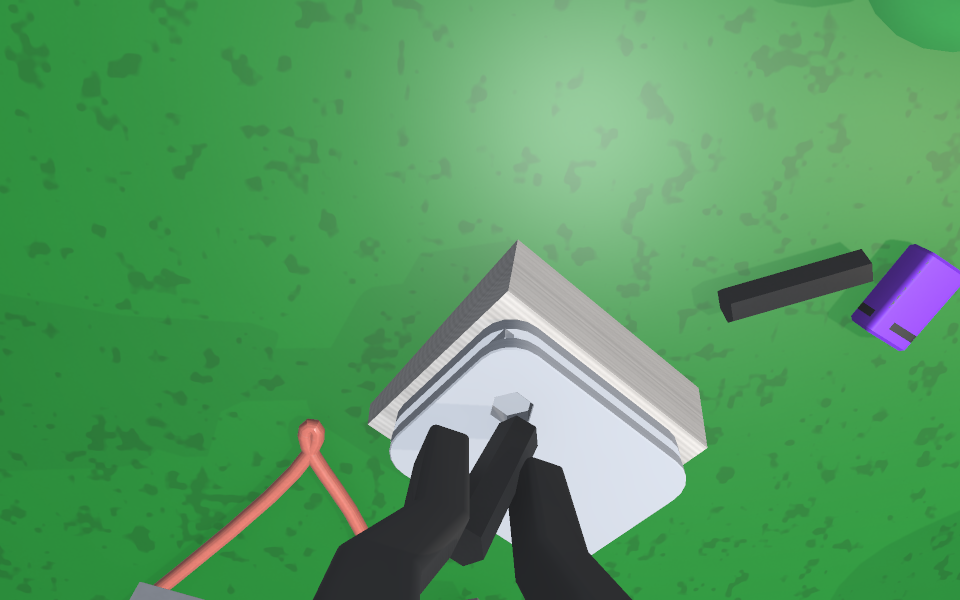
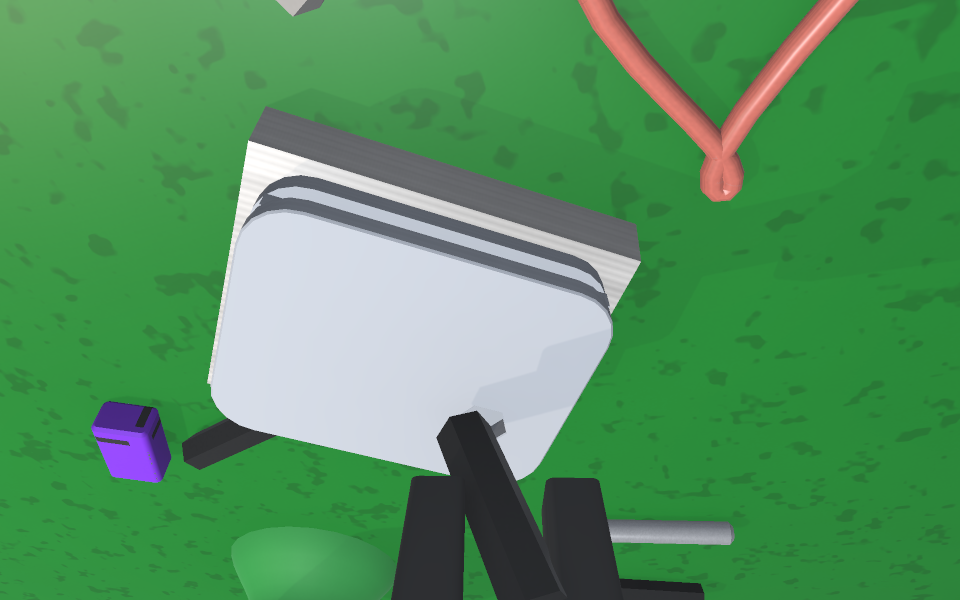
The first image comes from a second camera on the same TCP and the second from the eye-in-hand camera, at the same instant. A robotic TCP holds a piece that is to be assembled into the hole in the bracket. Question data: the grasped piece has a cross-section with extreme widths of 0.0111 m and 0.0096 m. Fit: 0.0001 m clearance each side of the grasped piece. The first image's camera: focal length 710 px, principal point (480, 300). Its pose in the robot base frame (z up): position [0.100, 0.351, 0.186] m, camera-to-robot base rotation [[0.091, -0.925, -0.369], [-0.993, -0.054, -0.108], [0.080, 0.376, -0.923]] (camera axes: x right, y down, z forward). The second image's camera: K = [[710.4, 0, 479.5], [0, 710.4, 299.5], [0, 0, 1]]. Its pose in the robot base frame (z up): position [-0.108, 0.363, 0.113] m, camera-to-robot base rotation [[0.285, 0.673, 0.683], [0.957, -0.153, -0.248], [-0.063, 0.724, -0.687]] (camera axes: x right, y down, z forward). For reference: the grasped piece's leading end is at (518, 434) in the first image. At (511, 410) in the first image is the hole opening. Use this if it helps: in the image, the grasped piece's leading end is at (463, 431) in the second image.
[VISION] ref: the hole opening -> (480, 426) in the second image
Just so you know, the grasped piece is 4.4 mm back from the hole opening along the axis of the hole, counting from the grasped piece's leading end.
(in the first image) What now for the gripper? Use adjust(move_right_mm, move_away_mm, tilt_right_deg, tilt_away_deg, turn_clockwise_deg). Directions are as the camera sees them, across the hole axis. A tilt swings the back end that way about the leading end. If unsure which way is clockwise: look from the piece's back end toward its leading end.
adjust(-1.8, -4.1, 17, 6, 19)
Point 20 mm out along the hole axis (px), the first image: (510, 466)
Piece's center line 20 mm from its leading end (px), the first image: (492, 483)
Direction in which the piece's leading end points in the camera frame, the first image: [0.34, -0.39, 0.86]
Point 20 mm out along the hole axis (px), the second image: (480, 506)
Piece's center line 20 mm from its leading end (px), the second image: (497, 510)
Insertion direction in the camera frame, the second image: [0.00, -0.58, 0.81]
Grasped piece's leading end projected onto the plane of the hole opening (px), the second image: (463, 415)
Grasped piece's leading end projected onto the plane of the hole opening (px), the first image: (518, 422)
